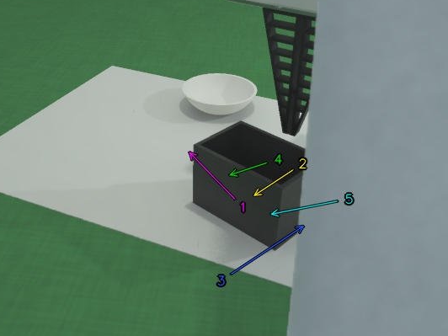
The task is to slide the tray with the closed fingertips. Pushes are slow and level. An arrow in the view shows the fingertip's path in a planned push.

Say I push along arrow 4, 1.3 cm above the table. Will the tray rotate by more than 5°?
Yes
